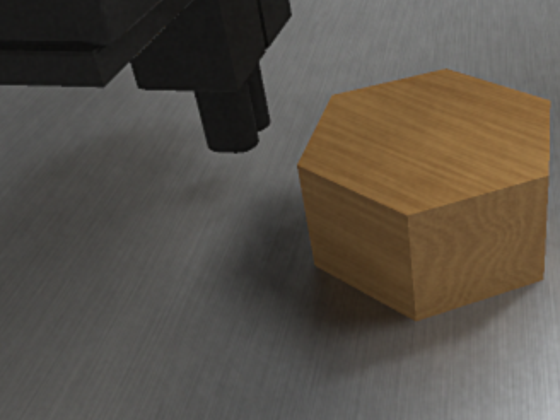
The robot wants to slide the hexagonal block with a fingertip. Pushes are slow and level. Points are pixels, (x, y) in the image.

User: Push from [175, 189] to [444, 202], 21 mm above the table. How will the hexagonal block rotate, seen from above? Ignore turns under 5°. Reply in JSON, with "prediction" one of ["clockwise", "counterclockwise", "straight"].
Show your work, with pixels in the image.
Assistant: In the image, it goes mostly right.
The center of mass is at [432, 182]. Projected to the push's height, it's at [431, 156].
The push's line passes below the center of mass.
Pushing right, below the center of mass, turns it counterclockwise.
Answer: {"prediction": "counterclockwise"}
